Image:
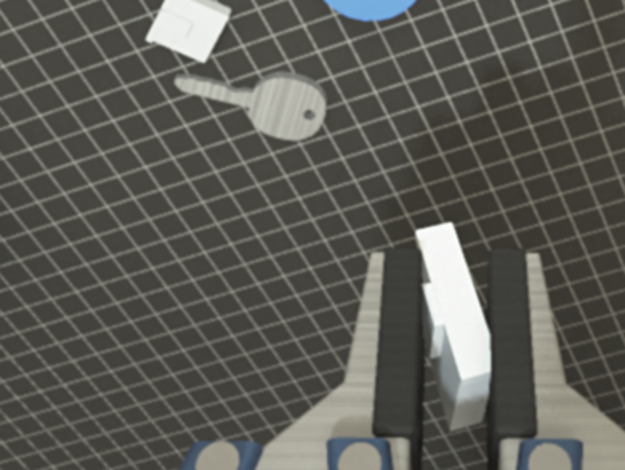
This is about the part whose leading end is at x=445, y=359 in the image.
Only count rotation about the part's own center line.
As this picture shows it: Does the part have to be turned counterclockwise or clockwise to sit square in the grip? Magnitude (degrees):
clockwise, 17.3°
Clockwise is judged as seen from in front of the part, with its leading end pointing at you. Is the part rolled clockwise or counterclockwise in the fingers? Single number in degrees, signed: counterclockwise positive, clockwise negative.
-17.3
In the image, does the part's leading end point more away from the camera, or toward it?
away
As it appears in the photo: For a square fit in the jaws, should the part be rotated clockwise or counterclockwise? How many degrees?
clockwise, 17.3°
